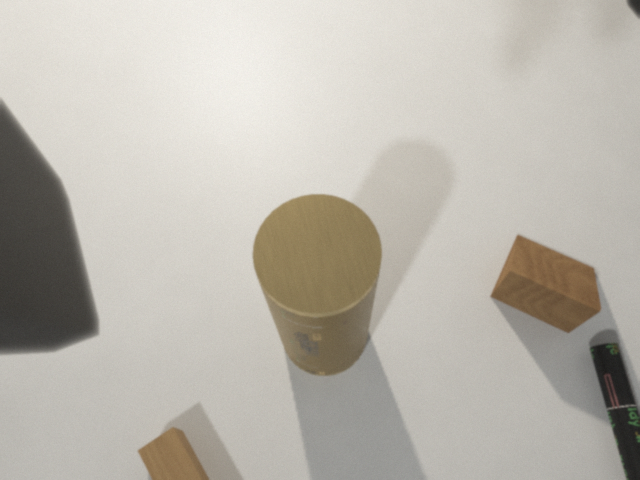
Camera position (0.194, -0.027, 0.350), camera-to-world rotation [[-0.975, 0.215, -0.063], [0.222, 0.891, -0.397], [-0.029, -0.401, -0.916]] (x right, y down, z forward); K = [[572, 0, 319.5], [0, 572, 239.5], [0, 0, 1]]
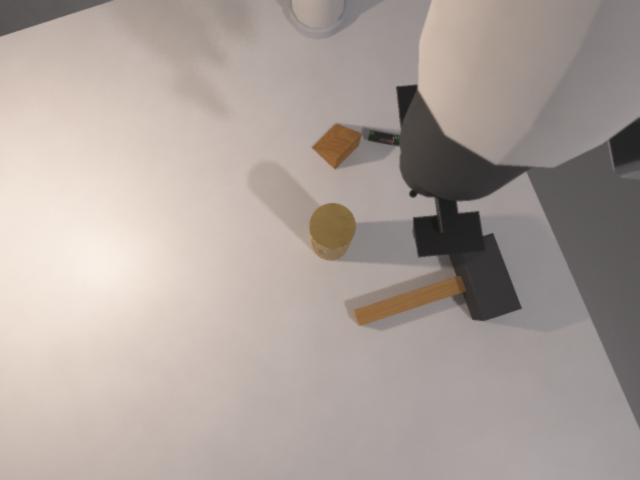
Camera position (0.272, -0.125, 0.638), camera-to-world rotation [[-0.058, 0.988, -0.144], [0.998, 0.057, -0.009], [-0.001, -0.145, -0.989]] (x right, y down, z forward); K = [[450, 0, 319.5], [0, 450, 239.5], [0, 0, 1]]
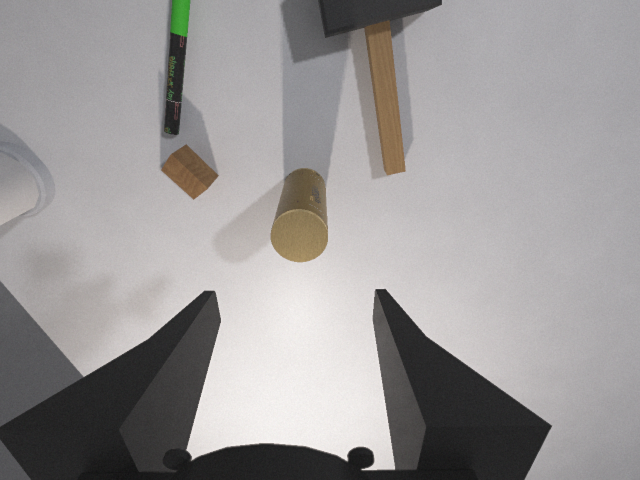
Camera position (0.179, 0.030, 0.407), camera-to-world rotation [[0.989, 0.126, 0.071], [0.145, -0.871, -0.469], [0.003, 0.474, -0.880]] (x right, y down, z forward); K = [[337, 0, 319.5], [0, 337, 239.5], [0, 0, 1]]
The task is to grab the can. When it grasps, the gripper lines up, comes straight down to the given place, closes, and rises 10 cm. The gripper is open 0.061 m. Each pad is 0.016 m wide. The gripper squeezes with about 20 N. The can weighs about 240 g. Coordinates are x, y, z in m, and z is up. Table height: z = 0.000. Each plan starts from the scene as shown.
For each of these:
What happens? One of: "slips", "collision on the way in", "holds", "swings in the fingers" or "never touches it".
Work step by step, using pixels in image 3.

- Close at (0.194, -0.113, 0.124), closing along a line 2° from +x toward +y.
Open fingertips: (280, 229) and (345, 235)
Their height above the table: 0.124 m
Way in: a finger hits the can at (276, 239).
Answer: collision on the way in

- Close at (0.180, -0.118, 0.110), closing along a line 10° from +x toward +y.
Open fingertips: (268, 228) and (330, 227)
Their height above the table: 0.110 m
Way in: clear.
The fingers overlap it by 0.024 m from their tips.
Width at the pads: 0.052 m
Once gripped, the pads press on it head-on.
Weight: about 240 g
Center of mass: (302, 209), 0.002 m horizontally from the middle of where it's gripped
The pads can hold that.
Answer: holds

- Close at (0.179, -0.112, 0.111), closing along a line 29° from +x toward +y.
Open fingertips: (270, 233) and (328, 213)
Their height above the table: 0.111 m
Way in: clear.
The fingers overlap it by 0.023 m from their tips.
Width at the pads: 0.052 m
Once gripped, the pads press on it head-on.
Weight: about 240 g
Center of mass: (302, 209), 0.004 m horizontally from the middle of where it's gripped
The pads can hold that.
Answer: holds

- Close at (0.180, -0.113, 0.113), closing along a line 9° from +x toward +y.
Open fingertips: (268, 225) and (331, 224)
Their height above the table: 0.113 m
Way in: clear.
The fingers overlap it by 0.021 m from their tips.
Width at the pads: 0.052 m
Once gripped, the pads press on it head-on.
Weight: about 240 g
Center of mass: (302, 209), 0.003 m horizontally from the middle of where it's gripped
The pads can hold that.
Answer: holds

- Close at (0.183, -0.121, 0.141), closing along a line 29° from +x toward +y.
Open fingertips: (268, 256) and (331, 236)
Their height above the table: 0.141 m
Way in: clear.
Between the pads: nothing. They close 0.007 m short of it.
Answer: never touches it

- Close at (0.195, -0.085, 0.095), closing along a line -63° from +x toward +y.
Open fingertips: (308, 164) and (328, 219)
Their height above the table: 0.095 m
Way in: a finger hits the can at (324, 242).
Answer: collision on the way in
